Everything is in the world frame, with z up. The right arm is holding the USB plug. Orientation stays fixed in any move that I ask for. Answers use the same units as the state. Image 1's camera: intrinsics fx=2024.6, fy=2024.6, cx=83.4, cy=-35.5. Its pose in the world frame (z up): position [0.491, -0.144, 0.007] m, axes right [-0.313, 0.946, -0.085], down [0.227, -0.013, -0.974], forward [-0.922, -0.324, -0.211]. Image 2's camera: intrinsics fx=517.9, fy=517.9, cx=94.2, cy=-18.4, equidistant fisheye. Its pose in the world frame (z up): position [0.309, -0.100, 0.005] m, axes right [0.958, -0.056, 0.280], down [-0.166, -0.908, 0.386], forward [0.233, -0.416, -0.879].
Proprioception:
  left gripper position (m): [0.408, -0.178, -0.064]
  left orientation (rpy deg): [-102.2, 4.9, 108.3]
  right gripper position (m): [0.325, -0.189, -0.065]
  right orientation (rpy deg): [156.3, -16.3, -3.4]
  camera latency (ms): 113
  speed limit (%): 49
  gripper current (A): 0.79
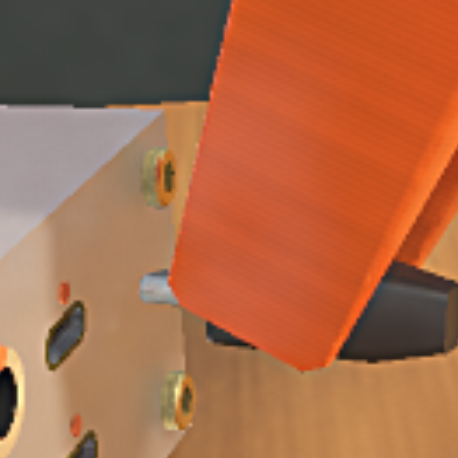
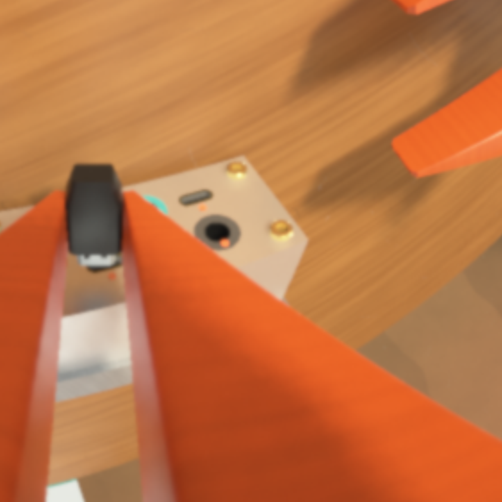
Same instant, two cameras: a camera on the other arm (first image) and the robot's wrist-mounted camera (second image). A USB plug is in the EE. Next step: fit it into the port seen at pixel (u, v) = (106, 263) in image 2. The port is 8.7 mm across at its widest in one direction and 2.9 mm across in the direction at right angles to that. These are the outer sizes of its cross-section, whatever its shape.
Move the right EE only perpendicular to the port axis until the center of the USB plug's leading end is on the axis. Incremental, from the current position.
[0.004, 0.000, -0.004]
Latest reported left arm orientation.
[-102.2, 4.9, 108.3]
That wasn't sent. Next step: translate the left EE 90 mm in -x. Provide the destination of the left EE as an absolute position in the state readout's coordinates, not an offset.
[0.318, -0.178, -0.064]
